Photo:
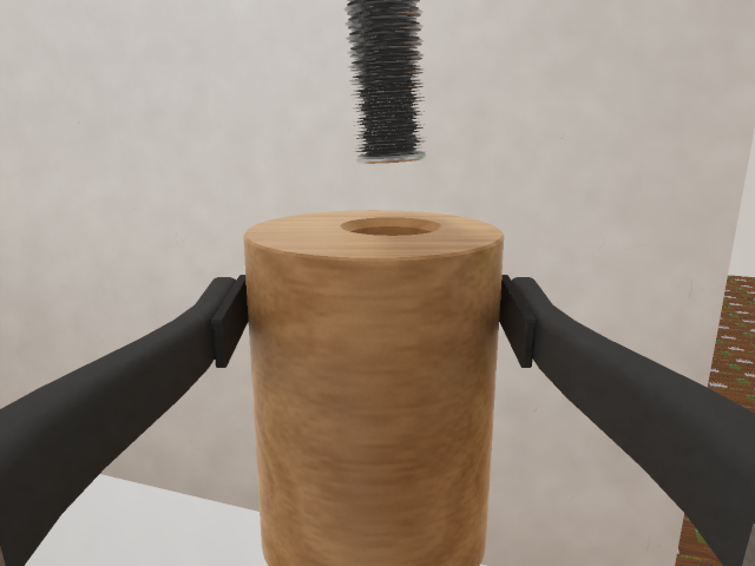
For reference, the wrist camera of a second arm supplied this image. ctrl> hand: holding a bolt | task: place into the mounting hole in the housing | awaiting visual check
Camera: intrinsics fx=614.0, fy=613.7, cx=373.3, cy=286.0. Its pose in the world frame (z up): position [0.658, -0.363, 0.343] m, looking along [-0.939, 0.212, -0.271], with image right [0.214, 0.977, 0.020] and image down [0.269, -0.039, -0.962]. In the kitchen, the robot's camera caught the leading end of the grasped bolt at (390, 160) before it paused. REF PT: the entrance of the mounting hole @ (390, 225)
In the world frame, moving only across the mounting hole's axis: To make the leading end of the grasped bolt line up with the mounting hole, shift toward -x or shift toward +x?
+x
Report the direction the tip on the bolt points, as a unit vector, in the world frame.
[0.03, 0.07, -1.00]
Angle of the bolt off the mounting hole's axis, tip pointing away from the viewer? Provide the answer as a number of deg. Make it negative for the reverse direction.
-1
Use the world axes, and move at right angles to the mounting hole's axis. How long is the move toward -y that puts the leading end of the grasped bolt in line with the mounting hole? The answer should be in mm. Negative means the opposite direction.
4.7
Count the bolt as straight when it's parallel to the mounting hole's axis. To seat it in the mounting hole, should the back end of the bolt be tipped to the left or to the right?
right
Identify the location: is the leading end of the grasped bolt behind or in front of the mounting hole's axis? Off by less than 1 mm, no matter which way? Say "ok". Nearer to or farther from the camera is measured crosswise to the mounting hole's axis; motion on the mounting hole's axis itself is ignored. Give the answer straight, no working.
behind
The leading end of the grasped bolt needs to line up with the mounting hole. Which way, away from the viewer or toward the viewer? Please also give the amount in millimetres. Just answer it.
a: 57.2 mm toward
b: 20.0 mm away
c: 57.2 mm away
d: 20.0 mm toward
d
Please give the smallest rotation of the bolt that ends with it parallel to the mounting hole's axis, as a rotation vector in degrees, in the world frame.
[-3, 1, 0]
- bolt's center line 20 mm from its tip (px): (386, 81)
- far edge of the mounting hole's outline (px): (390, 218)
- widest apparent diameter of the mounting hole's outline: 85 px
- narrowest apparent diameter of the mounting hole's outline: 15 px
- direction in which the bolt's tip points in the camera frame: [0.06, 0.96, 0.26]
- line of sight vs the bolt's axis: 86 degrees
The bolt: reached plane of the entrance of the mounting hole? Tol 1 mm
no
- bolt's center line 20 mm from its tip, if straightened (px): (391, 81)
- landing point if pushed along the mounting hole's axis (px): (390, 212)
